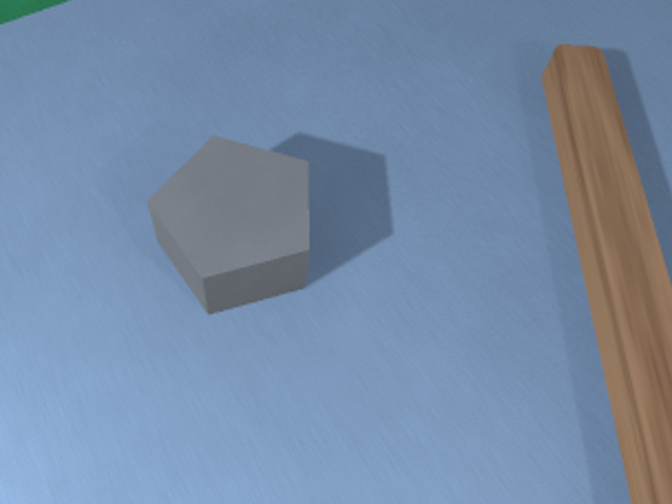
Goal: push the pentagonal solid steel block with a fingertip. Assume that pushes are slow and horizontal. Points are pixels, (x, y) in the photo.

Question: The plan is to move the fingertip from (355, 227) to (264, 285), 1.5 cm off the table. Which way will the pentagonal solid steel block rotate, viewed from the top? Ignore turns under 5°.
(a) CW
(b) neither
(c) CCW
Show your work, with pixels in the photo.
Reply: In the photo, it goes mostly left.
The center of mass is at (237, 224).
The push's line passes below the center of mass.
Pushing left, below the center of mass, turns it clockwise.
Answer: a
